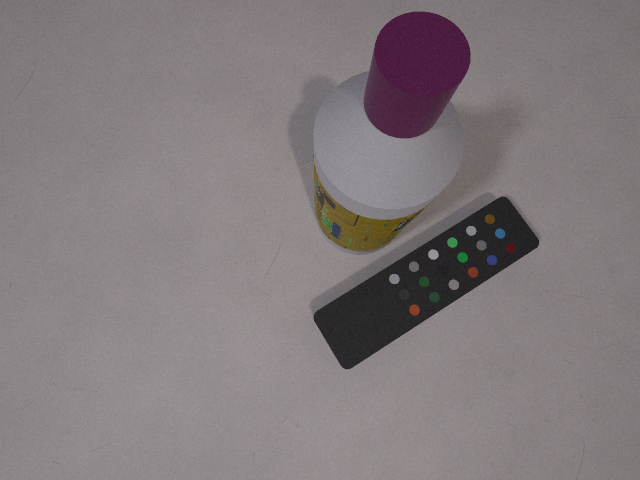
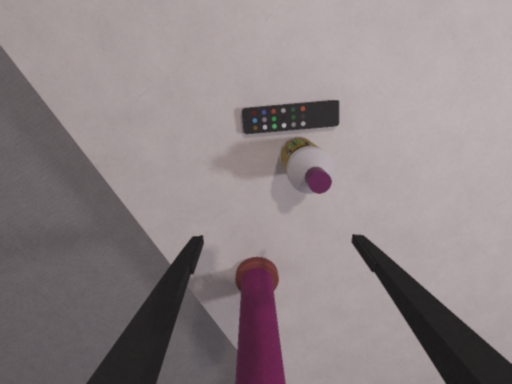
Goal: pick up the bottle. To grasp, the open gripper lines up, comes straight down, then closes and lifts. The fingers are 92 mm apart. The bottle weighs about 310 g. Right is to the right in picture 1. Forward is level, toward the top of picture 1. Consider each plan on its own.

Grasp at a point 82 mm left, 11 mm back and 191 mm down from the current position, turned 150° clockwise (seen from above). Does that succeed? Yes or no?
No

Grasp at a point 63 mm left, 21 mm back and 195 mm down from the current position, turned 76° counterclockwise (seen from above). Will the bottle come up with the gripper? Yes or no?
Yes

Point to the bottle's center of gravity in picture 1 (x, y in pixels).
(371, 178)

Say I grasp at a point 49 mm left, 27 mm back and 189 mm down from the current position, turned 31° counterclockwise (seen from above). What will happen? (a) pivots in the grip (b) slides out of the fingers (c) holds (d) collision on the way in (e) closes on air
b

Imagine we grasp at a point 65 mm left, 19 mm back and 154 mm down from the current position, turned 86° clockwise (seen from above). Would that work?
No.

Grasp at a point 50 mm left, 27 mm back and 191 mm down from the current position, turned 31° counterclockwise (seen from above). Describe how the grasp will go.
It slips out as the fingers close.

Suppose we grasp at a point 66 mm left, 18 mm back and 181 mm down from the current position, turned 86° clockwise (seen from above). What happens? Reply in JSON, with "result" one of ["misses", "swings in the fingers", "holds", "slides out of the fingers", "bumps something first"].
{"result": "holds"}

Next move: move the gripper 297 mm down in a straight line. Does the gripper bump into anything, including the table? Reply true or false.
true

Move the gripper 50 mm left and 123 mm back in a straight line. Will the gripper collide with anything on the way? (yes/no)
no
